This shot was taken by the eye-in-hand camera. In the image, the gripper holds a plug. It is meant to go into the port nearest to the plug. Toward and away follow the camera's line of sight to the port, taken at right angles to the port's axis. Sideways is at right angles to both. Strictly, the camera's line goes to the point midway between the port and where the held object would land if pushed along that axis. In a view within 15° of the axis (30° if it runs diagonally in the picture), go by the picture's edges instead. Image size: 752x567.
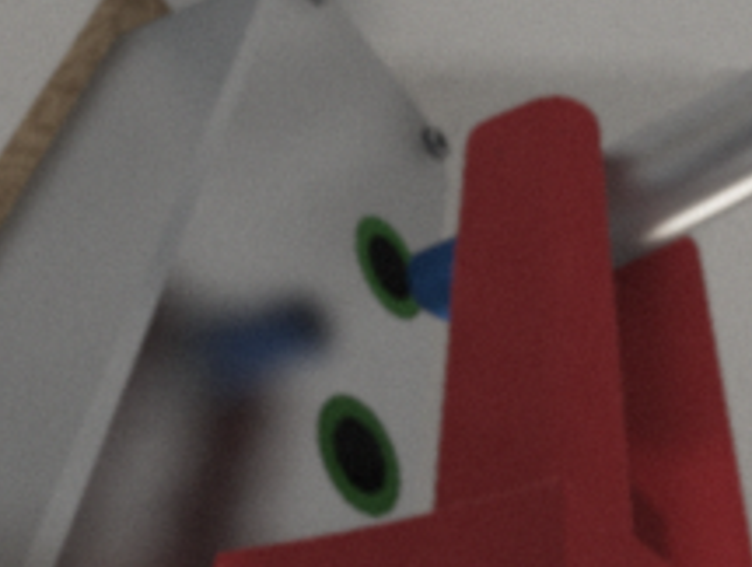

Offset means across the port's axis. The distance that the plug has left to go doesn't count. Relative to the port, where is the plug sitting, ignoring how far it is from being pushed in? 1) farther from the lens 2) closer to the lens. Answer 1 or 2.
2

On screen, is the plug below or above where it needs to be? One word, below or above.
below

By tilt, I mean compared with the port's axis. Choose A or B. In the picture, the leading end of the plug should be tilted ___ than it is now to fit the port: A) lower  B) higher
B
